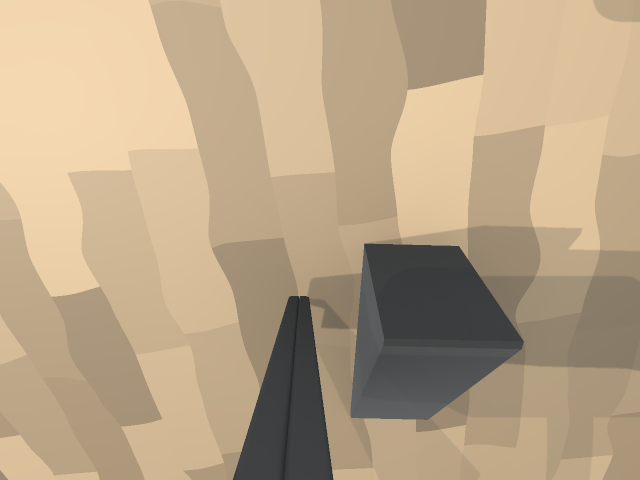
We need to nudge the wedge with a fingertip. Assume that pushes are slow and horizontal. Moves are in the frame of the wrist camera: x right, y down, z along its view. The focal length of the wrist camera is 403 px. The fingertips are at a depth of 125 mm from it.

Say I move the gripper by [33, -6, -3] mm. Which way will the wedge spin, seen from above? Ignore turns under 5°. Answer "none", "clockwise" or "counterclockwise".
clockwise

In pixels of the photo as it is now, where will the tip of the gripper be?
[406, 286]

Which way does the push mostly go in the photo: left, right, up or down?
right

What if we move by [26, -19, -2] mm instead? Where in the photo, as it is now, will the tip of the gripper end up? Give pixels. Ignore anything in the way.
[384, 245]

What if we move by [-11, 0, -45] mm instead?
[233, 341]

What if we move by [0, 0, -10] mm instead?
[297, 311]
